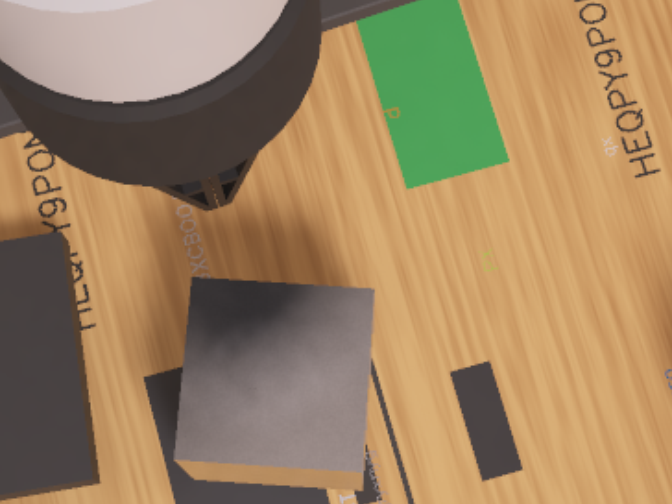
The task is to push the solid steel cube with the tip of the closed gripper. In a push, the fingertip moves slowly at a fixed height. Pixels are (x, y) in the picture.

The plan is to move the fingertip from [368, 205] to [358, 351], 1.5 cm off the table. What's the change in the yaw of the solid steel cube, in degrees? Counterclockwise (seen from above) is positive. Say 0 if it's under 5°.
-20
